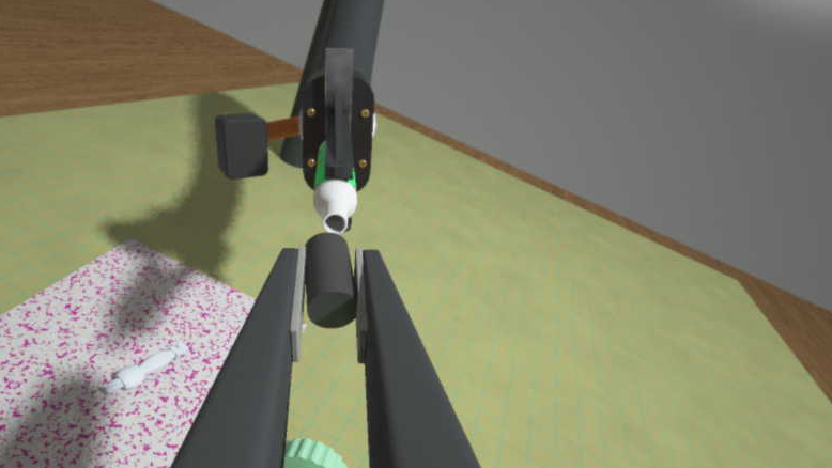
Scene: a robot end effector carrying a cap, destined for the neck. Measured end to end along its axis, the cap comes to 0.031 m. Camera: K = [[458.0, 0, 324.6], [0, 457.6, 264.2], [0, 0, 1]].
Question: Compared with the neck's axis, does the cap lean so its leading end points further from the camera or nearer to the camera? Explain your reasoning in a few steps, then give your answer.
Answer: Leading end at (326, 249)
30 mm back along its center line: (333, 309)
If it were straight, that would be at (324, 296)
The difference has a component of 13.6 px further from the camera
At about 2.72 px/mm, that's 13.6 / 2.72 = 5.0 mm
Its back end leans asin(5.0 / 30) = 10° that way, so its leading end points nearer to the camera
Final answer: nearer
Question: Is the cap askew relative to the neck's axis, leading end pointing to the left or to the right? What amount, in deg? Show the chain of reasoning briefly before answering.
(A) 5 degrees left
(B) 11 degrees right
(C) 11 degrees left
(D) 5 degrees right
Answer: Leading end at (326, 249)
30 mm back along its center line: (333, 309)
If it were straight, that would be at (324, 296)
The difference has a component of 9.1 px to the right
At about 3.3 px/mm, that's 9.1 / 3.3 = 2.8 mm
Its back end leans asin(2.8 / 30) = 5° that way, so its leading end points to the left
Final answer: A
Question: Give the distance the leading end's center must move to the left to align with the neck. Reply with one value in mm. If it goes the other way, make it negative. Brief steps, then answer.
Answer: Leading end at (326, 249), neck at (335, 224)
Gap along the axis ≈ 26.8 mm
Pushed straight on, it lands at (327, 219)
Its miss has a component of 7.8 px to the left
Scale that way ≈ 2.45 px/mm
Offset = 7.8 / 2.45 = 3.2 mm
Final answer: -3.2
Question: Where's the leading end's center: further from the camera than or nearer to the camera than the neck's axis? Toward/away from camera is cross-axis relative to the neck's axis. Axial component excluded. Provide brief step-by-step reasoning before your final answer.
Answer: Leading end at (326, 249), neck at (335, 224)
Gap along the axis ≈ 26.8 mm
Pushed straight on, it lands at (327, 219)
Its miss has a component of 4.8 px nearer to the camera
Scale that way ≈ 2.24 px/mm
Offset = 4.8 / 2.24 = 2.1 mm
Final answer: nearer
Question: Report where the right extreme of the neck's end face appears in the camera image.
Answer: (347, 224)
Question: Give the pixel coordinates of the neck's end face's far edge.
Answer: (334, 235)
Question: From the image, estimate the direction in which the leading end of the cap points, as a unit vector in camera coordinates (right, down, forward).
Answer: [-0.07, -0.63, 0.77]
